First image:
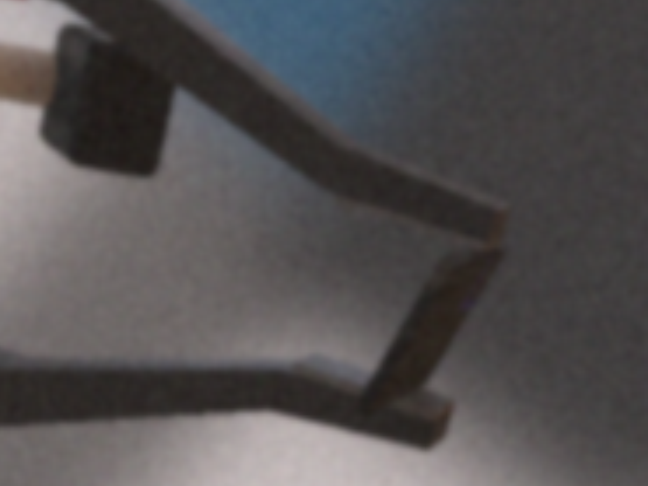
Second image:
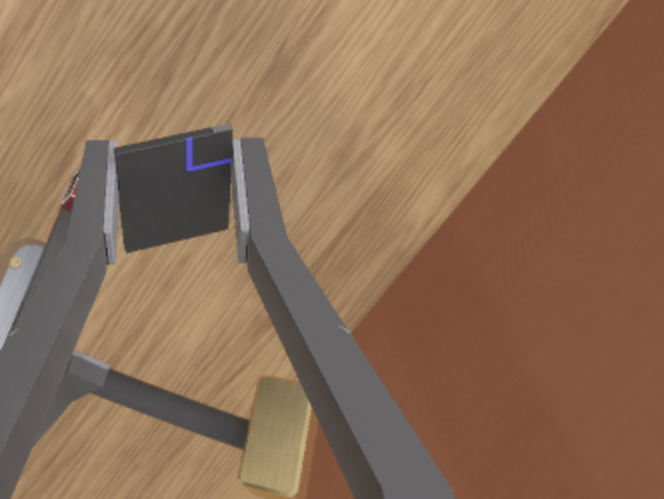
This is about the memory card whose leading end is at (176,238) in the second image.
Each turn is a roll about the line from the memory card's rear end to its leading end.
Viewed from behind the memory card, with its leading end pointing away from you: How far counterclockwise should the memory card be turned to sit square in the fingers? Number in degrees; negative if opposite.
-15.0

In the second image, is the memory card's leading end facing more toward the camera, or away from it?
away

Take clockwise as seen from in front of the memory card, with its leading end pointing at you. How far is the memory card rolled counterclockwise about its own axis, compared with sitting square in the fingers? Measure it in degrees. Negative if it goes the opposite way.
-15.0
